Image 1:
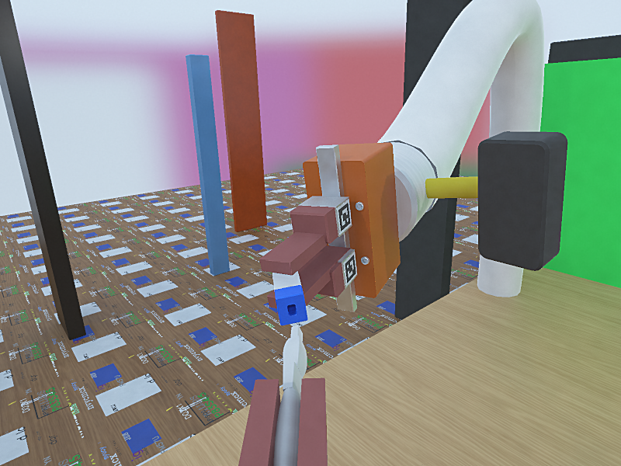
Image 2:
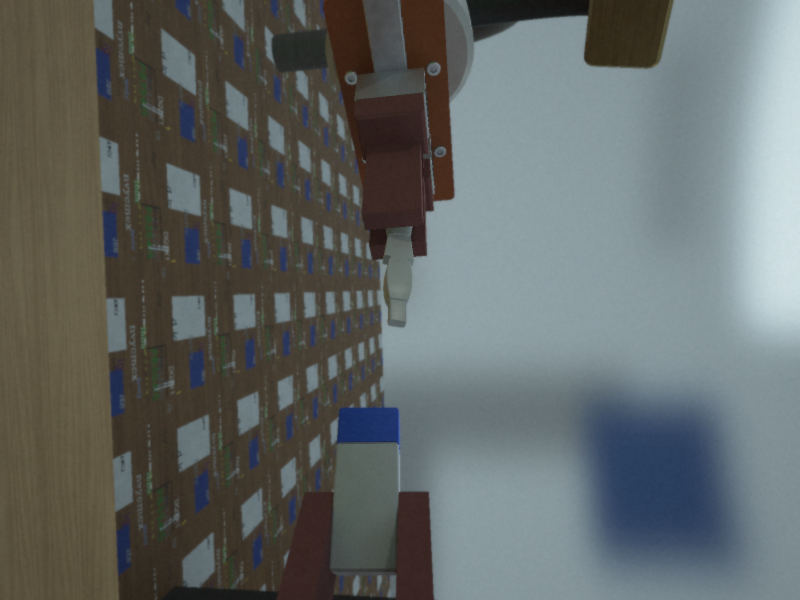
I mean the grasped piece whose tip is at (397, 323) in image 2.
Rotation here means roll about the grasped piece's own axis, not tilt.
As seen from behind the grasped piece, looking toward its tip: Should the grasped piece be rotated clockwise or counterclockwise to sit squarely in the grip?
clockwise
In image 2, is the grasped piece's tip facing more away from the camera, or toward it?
toward
